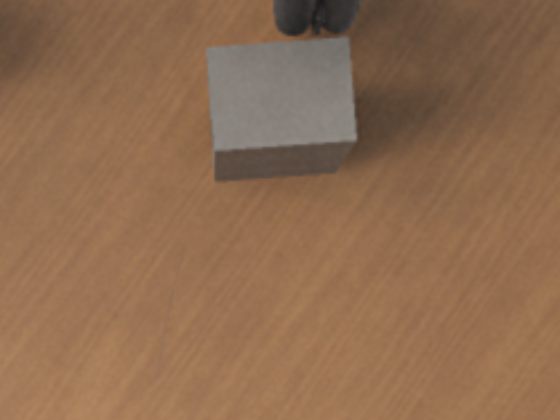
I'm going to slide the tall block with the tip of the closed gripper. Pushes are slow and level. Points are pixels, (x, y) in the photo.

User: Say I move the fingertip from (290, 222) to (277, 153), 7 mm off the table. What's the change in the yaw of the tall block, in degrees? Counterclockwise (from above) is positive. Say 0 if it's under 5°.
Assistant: 0
